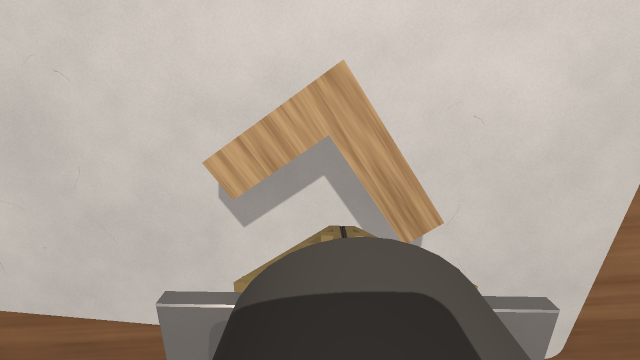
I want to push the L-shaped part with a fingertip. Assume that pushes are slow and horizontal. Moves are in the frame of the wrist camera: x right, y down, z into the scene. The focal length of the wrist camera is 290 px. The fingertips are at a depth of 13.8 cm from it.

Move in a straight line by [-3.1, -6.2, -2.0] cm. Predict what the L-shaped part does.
It slides, and turns clockwise by about 35° (seen from above).

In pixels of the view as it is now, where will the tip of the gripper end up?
[268, 89]

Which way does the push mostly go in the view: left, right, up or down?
up

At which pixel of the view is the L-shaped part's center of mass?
[333, 151]

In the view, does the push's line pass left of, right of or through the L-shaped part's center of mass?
Left of it

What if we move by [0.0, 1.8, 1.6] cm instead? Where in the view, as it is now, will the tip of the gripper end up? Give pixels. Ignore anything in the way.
[339, 261]

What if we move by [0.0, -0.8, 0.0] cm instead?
[341, 215]
